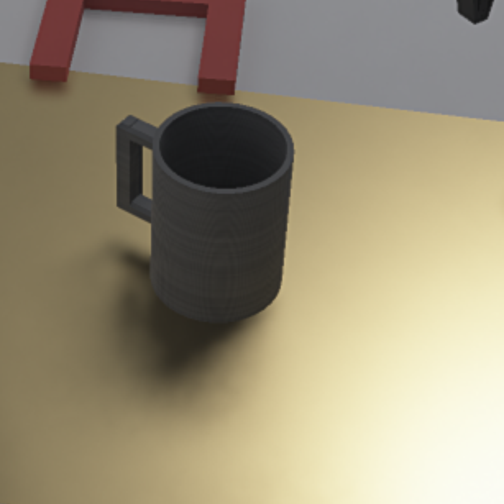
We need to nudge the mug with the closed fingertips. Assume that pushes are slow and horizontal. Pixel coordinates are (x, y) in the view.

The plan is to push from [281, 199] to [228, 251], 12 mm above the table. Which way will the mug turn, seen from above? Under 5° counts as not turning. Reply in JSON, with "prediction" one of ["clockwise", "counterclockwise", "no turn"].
{"prediction": "clockwise"}
